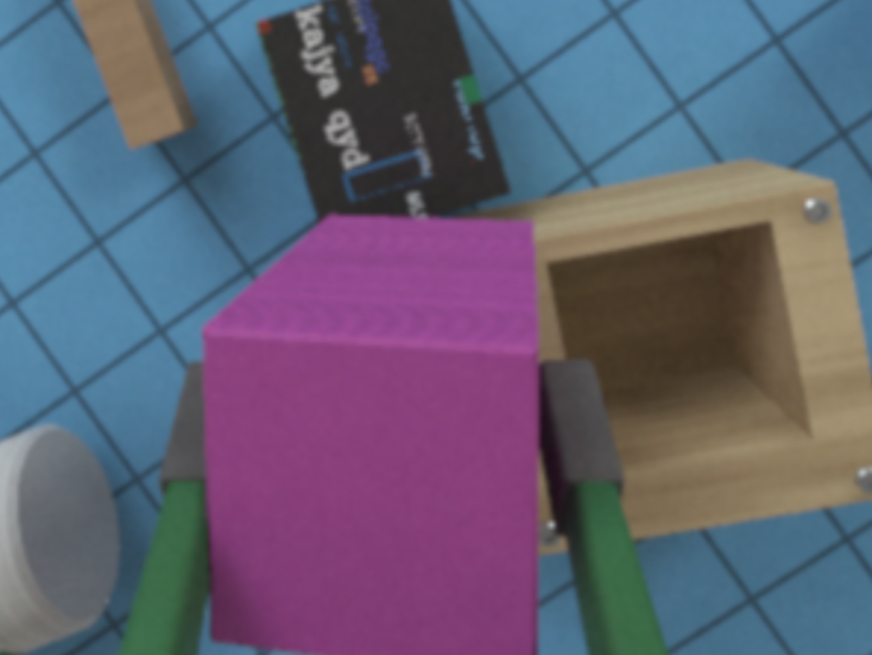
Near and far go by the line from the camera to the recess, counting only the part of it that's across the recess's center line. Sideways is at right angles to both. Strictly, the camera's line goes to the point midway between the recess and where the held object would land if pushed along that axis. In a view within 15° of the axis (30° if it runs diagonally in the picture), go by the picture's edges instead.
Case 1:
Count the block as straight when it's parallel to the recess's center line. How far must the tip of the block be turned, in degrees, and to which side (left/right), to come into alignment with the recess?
8 degrees, left
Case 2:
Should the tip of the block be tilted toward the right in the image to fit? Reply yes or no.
no
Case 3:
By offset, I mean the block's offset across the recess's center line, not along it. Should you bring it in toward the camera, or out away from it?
Out away from it
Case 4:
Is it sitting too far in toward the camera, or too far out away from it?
Too far in toward the camera
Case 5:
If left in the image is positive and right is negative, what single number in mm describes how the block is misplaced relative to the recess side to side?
+46.7 mm
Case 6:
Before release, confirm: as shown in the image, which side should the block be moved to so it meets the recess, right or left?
Right
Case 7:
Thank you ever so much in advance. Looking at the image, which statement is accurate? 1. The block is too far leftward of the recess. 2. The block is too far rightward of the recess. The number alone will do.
1
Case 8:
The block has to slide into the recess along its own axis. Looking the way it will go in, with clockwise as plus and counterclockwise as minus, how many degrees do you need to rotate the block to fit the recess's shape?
-11°
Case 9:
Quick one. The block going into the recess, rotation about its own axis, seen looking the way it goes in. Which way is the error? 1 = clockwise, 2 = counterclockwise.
1
